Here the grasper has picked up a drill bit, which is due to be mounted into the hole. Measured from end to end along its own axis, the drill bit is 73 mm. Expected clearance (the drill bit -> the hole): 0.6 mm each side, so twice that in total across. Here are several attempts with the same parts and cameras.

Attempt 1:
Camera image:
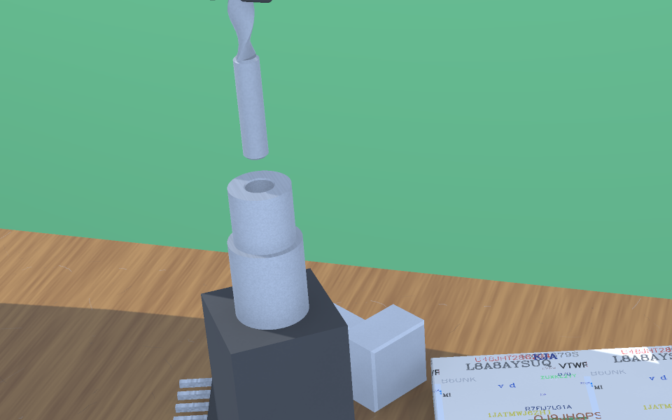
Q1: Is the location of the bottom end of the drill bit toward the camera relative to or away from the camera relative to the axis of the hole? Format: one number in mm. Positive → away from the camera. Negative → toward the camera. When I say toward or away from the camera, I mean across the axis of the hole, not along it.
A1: 0.0

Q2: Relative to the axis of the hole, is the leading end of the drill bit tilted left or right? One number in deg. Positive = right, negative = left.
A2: 0

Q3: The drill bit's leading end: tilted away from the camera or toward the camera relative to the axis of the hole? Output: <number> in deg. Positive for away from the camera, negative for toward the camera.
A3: 0

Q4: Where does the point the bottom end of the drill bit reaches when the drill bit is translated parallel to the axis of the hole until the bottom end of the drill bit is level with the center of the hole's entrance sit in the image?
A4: (259, 185)

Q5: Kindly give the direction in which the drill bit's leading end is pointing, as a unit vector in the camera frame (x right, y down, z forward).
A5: [0.07, 0.87, 0.48]

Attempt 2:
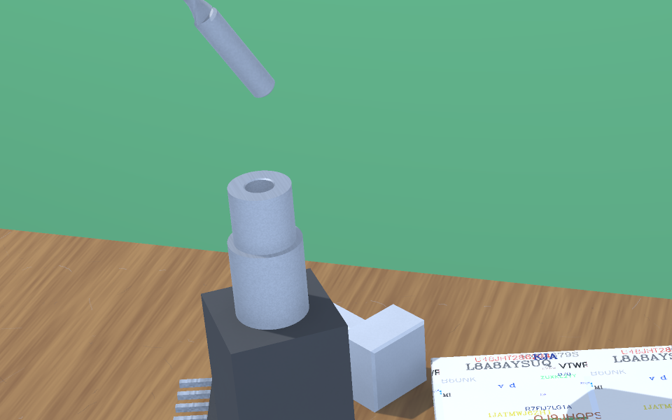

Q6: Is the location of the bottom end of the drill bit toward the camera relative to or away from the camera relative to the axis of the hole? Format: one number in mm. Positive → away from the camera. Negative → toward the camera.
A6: 1.6

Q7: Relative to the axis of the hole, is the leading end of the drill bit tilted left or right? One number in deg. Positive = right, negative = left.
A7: 28

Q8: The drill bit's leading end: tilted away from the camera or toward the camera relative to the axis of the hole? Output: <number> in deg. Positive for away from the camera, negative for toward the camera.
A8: 15

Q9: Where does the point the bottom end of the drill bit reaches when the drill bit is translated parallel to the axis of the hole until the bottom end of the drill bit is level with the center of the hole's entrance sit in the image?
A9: (274, 181)

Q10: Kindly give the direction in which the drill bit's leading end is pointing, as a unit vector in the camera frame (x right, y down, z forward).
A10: [0.50, 0.59, 0.63]

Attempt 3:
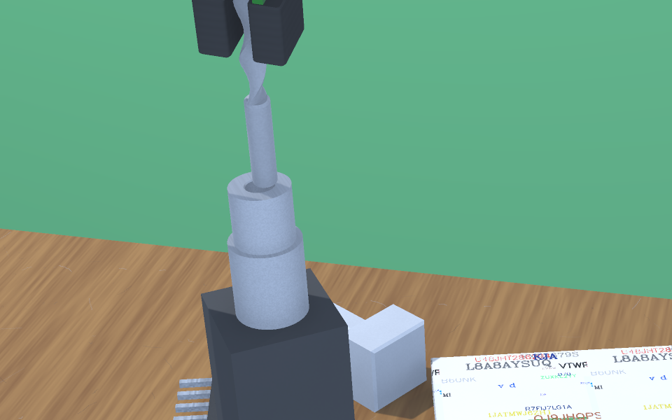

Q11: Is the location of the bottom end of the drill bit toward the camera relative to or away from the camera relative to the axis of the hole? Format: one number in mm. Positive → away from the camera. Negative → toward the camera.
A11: -1.7

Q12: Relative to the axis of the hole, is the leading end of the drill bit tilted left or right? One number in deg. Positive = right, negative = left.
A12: 0

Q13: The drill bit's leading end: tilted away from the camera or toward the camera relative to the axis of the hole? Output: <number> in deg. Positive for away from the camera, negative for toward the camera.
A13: 15

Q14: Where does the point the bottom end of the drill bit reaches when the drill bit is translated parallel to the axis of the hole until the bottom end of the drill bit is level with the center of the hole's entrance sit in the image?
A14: (265, 187)

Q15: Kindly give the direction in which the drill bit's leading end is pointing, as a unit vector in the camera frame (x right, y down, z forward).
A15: [0.04, 0.72, 0.69]
